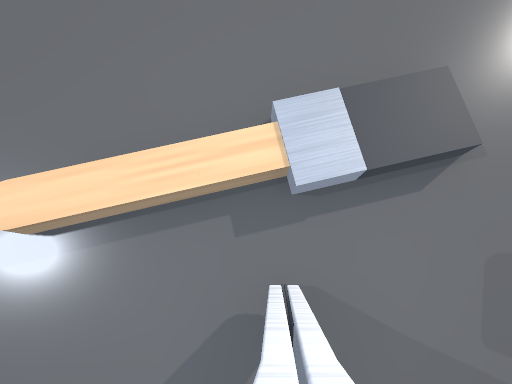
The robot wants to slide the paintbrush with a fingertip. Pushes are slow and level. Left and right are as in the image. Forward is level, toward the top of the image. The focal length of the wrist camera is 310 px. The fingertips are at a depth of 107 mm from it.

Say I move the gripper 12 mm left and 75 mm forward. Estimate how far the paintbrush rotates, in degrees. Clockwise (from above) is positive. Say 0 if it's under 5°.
23

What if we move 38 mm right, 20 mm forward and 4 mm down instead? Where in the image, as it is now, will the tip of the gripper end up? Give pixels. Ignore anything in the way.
[382, 243]
